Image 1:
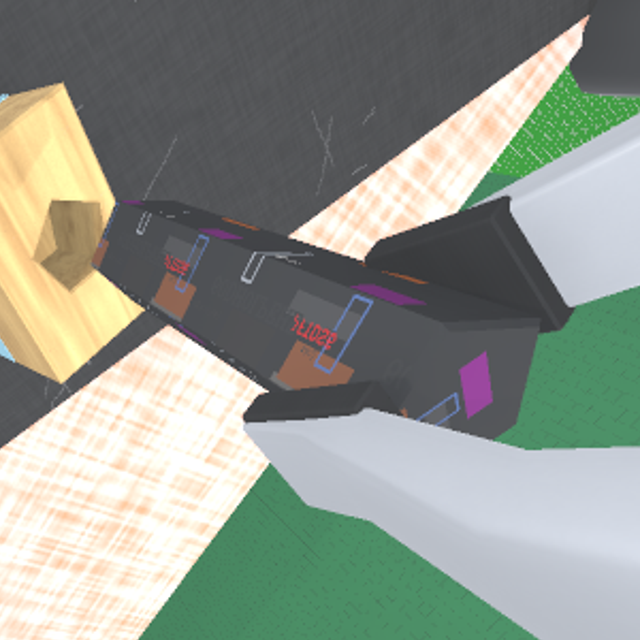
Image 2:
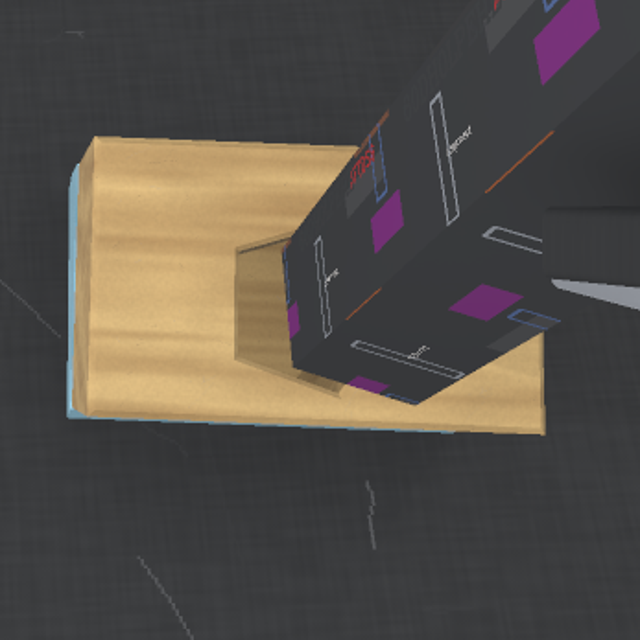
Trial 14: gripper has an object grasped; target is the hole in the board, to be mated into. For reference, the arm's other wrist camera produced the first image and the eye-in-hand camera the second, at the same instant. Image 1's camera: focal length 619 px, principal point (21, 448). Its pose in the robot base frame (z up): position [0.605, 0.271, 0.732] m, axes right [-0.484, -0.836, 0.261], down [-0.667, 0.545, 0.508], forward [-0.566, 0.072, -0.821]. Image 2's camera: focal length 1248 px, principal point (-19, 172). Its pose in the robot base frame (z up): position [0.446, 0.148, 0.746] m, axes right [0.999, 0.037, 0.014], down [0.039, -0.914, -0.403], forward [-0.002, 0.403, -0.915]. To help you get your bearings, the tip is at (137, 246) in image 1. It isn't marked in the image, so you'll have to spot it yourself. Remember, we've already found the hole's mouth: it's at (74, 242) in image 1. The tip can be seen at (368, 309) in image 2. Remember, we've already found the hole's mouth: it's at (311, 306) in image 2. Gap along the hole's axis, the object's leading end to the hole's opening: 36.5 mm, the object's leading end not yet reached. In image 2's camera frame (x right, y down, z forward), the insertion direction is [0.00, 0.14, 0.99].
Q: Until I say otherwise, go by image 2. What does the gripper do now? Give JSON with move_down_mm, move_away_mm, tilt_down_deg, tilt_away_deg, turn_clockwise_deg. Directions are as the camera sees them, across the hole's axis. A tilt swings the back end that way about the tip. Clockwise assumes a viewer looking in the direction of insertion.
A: {"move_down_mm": -1.9, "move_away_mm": 0.1, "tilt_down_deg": 13, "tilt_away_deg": -2, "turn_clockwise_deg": 2}
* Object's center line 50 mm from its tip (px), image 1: (220, 286)
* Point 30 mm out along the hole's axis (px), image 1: (122, 248)
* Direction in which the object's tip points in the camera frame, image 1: [-0.29, -0.49, 0.82]
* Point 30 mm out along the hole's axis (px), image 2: (355, 300)
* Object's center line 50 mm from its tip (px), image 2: (478, 212)
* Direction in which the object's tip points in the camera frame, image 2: [-0.01, 0.37, 0.93]
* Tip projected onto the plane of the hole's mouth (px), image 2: (312, 315)
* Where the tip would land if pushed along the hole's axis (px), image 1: (78, 238)
